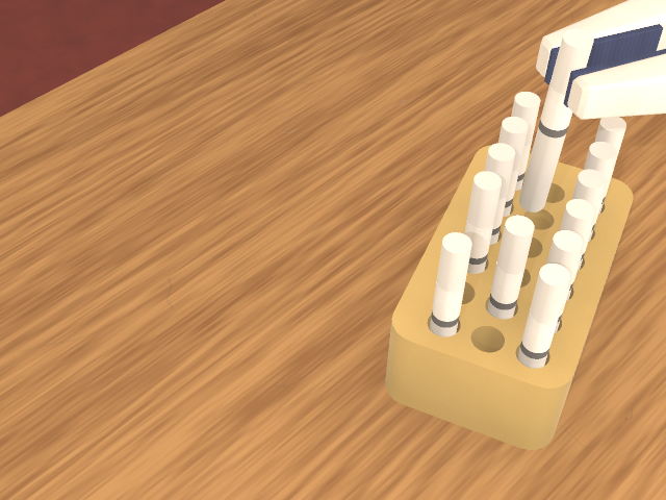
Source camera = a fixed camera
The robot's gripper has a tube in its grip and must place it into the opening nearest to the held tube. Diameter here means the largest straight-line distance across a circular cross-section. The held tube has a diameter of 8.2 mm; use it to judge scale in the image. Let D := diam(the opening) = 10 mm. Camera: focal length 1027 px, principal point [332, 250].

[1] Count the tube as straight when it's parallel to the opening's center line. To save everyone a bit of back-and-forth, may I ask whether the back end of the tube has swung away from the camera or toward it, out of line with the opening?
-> Toward

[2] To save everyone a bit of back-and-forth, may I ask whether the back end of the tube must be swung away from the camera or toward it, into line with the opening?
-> Away

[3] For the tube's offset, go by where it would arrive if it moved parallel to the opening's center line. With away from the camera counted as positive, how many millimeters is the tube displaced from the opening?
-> 2.0 mm

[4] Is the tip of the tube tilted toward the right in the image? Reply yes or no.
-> no

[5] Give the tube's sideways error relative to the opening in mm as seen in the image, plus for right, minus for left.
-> -1.7 mm

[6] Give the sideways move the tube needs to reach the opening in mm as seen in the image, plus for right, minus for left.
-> +1.7 mm
